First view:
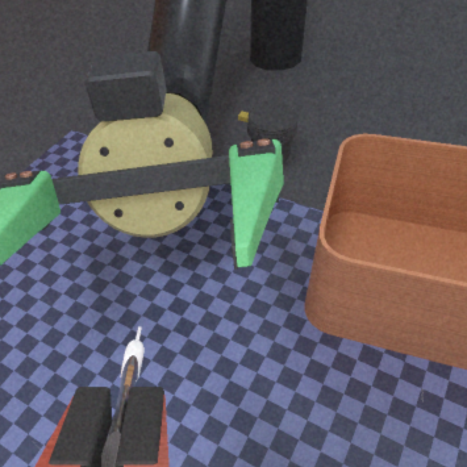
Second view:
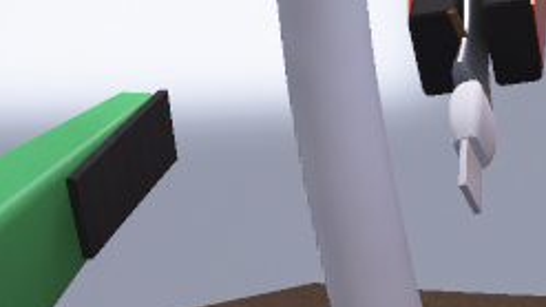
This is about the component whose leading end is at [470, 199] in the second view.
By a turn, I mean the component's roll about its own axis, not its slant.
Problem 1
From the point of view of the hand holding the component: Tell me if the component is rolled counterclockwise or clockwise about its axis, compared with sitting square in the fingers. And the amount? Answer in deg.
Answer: Clockwise, 12.4°
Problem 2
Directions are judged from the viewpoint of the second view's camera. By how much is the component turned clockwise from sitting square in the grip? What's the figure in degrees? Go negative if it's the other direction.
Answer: -12.4
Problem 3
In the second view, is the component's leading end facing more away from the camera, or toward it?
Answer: Toward
